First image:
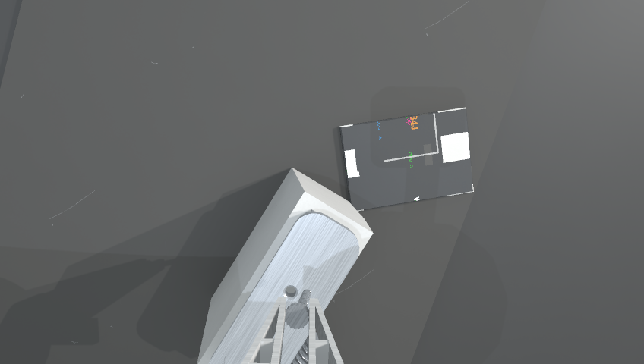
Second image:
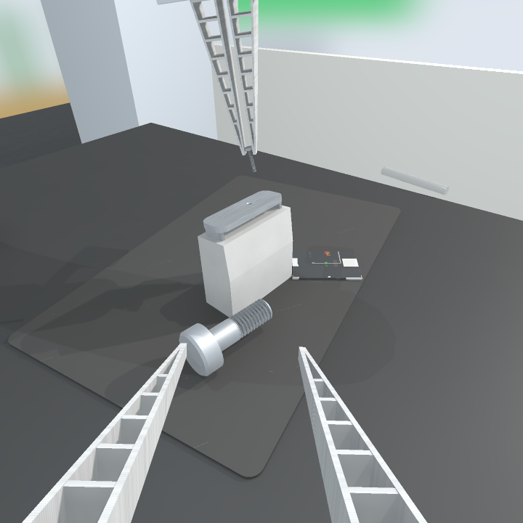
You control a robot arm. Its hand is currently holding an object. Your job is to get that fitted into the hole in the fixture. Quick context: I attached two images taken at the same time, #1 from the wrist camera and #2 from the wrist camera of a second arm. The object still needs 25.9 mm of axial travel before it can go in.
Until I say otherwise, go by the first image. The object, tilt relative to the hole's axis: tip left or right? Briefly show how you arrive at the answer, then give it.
Tip at (307, 293)
20 mm back along its center line: (297, 315)
If it were straight, that would be at (306, 315)
The difference has a component of 9.3 px left
At about 3.51 px/mm, that's 9.3 / 3.51 = 2.6 mm
Its rear end leans asin(2.6 / 20) = 7° that way, so its tip points right
Final answer: right
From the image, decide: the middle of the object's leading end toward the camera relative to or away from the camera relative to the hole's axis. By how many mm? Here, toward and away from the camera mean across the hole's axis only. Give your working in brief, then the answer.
The first image: tip at (307, 293), hole at (290, 292)
The second image: tip at (254, 171), hole at (249, 203)
Let g be the gap along the axis, d the offset away from the first image's camera, and s the offset to the right in the first image
s ≈ 5.7 mm
In the first image it looks -0.3 mm out along the axis: 0.3 g + 0.95 d - 0.05 s = -0.3
In the second image it looks 26.1 mm out along the axis: 0.93 g - 0.36 d - 0.13 s = 26.1
Solving: g = 25.7 mm, d = -8.1 mm
Final answer: toward, 8.1 mm
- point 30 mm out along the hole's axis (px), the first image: (286, 321)
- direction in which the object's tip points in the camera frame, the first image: [0.11, -0.11, 0.99]
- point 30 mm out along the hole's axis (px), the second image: (244, 170)
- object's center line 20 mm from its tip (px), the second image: (248, 148)
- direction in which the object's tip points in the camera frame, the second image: [0.24, 0.84, 0.49]
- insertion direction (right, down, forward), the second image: [0.11, 0.85, 0.51]
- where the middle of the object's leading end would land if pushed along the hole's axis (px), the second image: (258, 199)
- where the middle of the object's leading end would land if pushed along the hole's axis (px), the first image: (307, 272)
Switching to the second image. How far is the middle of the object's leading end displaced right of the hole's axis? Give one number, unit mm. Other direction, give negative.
8.1
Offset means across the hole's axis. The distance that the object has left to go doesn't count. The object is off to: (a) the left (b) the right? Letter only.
b
